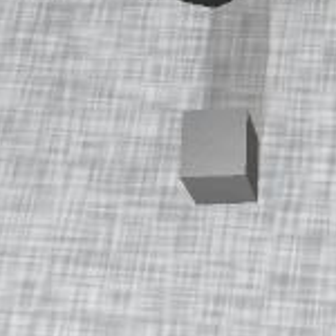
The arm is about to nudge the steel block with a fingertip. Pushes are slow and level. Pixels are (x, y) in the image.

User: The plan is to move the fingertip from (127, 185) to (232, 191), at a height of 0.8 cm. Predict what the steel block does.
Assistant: It slides, and turns counterclockwise by about 35° (seen from above).

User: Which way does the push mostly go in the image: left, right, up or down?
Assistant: right
